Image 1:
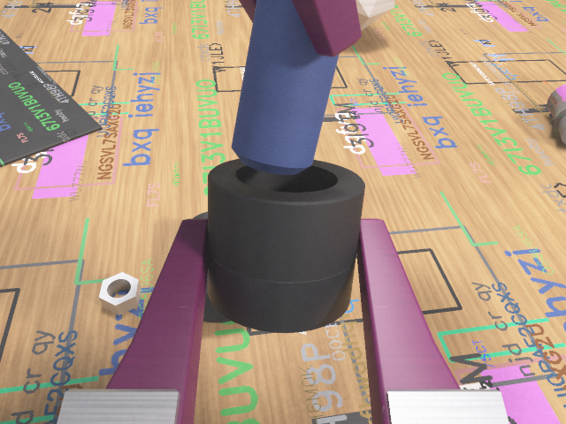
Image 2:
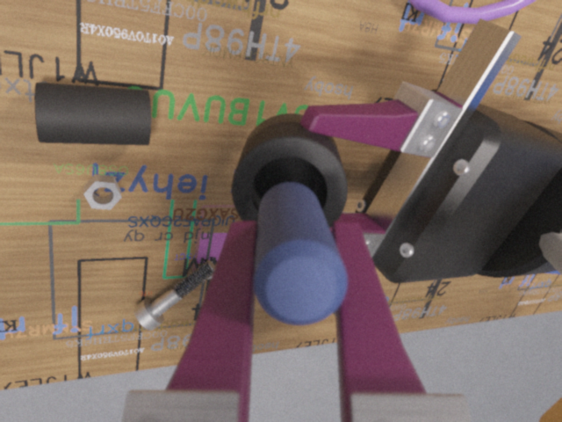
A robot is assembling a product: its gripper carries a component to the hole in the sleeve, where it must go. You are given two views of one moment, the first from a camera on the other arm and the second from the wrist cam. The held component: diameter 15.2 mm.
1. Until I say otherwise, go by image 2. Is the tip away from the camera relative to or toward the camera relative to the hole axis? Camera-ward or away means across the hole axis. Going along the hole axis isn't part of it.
away

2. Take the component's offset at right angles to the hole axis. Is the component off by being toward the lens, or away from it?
Away from the lens, 3.5 mm.

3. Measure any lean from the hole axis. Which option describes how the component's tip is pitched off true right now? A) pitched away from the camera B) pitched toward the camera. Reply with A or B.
A

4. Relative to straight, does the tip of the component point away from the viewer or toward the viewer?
away

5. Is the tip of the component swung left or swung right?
It's swung left.

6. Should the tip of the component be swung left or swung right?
It should be swung right.
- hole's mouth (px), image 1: (286, 175)
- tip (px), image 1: (270, 164)
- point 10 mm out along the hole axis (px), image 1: (290, 123)
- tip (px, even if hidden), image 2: (289, 209)
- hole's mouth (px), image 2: (289, 193)
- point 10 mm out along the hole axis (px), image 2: (288, 209)
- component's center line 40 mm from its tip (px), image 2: (299, 277)
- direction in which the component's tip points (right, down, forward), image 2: [-0.03, -0.29, 0.96]
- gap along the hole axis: 2.4 mm
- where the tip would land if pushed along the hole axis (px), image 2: (289, 205)
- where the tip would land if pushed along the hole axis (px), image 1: (269, 176)
